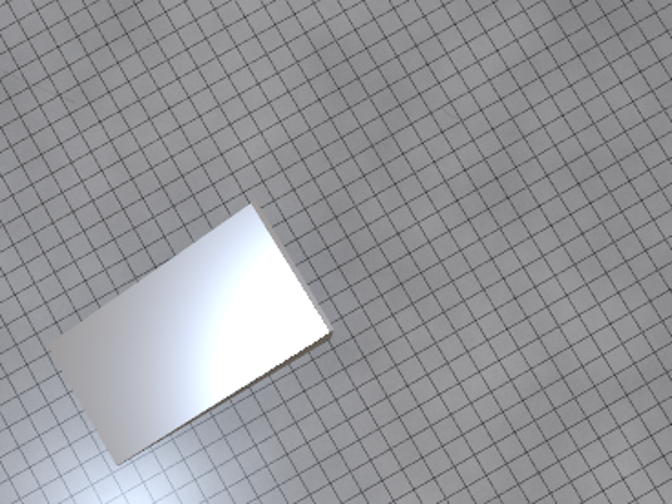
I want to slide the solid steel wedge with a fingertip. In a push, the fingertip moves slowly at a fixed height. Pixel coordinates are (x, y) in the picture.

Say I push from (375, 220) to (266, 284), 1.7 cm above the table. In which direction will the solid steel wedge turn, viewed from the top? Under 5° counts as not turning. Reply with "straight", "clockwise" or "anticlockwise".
straight
